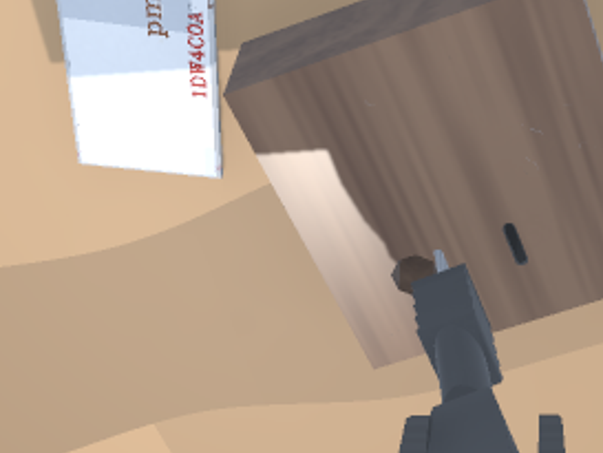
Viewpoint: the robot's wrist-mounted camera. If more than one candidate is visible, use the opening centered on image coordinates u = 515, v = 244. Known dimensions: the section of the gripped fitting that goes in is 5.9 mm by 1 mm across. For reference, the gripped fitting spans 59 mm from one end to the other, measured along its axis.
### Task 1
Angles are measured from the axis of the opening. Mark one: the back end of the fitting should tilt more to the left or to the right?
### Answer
left
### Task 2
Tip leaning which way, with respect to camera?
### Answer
Away from the camera.
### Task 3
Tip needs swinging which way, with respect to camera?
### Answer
Toward the camera.
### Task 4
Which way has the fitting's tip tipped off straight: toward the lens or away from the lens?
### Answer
Away from the lens, by 5.5°.
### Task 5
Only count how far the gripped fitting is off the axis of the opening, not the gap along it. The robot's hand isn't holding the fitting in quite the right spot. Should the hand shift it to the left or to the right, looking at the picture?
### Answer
It should shift it to the right.
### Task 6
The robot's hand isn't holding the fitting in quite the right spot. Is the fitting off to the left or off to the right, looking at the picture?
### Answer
It's off to the left.
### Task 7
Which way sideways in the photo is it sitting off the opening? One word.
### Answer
left
